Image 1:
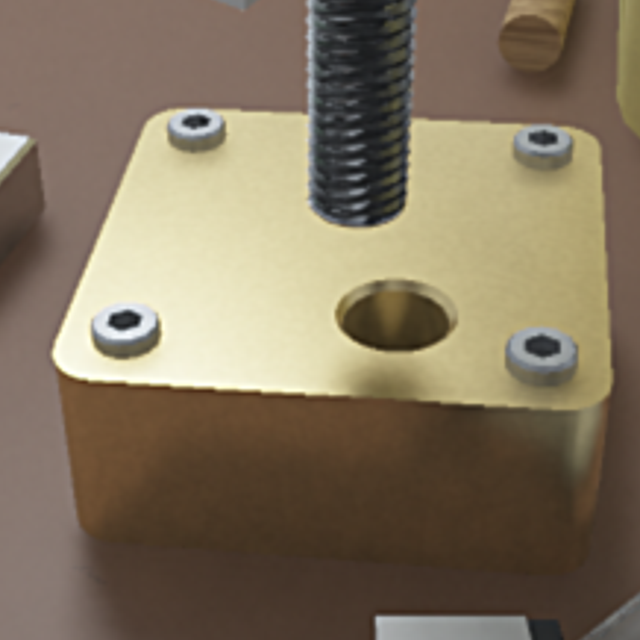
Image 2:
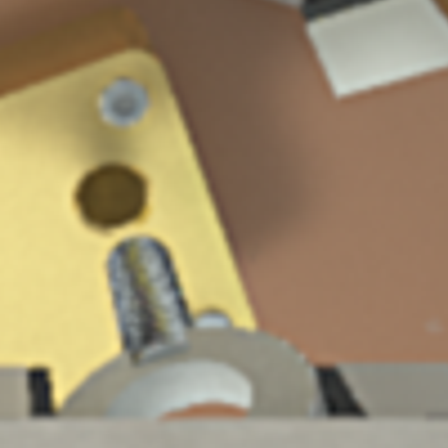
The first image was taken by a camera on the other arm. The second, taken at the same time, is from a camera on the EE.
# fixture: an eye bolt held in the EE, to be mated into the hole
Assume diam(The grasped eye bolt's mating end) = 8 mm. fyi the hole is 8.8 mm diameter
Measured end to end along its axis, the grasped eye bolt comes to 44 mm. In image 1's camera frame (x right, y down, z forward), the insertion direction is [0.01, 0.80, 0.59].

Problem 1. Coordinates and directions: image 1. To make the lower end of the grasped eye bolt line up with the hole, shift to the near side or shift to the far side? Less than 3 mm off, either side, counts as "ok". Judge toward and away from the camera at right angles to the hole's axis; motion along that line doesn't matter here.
ok
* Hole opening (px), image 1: (396, 314)
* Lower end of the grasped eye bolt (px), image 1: (357, 203)
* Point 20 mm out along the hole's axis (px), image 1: (401, 99)
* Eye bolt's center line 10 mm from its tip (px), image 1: (360, 89)
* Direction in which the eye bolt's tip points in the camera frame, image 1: [0.00, 0.80, 0.60]
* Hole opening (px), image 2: (113, 199)
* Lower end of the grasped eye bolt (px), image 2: (138, 263)
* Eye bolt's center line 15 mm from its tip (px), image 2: (157, 332)
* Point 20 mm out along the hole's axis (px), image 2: (133, 282)
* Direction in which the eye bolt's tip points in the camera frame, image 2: [0.01, -0.37, 0.93]
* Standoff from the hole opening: 11.1 mm
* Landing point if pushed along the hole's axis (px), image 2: (127, 219)
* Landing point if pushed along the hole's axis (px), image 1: (357, 316)
